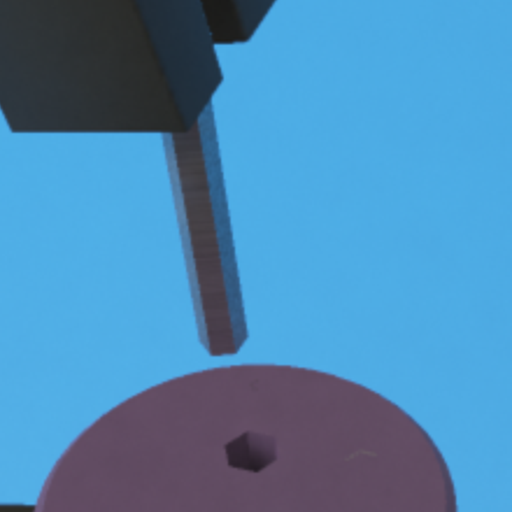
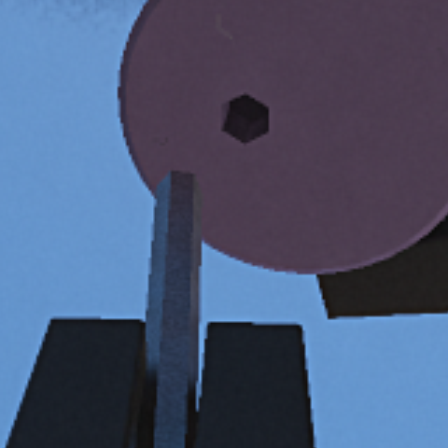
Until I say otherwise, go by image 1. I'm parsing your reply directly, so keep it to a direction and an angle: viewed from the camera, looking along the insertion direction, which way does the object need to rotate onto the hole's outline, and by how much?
clockwise 21°
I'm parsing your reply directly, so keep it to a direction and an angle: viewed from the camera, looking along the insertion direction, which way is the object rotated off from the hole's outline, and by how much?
counterclockwise 21°
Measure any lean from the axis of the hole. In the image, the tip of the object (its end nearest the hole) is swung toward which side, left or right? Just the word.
right
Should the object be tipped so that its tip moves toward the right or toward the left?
Its tip should move toward the left.
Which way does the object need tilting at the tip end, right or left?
Left
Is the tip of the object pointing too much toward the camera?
No
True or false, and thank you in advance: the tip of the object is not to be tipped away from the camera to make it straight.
True
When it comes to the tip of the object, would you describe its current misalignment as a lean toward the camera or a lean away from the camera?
Away
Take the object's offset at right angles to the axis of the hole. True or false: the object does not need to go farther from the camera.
True
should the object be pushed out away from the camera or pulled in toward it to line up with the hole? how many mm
pulled in toward the camera, 6 mm
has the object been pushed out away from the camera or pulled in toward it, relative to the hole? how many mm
pushed out away from the camera, 6 mm
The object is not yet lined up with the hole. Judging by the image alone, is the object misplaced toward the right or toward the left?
Toward the left
